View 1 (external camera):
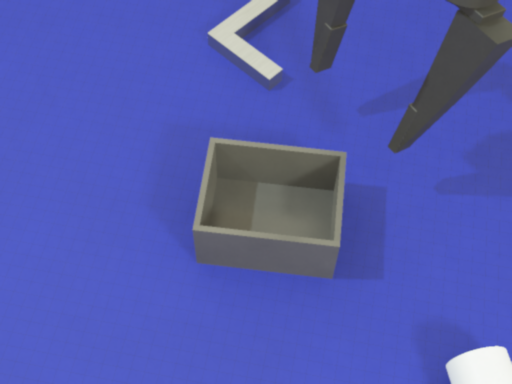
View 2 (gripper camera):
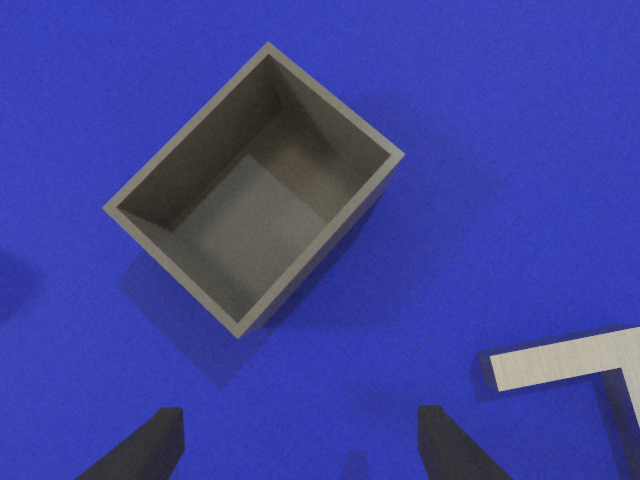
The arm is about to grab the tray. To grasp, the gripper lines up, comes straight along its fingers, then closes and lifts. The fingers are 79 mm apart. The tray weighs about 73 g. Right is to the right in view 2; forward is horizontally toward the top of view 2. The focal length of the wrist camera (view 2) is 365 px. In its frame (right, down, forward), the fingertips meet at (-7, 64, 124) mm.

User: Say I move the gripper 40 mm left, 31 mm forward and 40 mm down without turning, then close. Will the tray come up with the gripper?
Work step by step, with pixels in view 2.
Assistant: Open fingertips: (135, 324) and (305, 322)
Their height above the table: 15 mm
Way in: clear.
The fingers overlap it by 30 mm from their tips.
They meet a corner or a slope.
That's too steep for friction to hold.
Answer: No

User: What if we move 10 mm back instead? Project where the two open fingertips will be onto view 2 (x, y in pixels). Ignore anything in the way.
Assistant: (182, 459) and (418, 458)
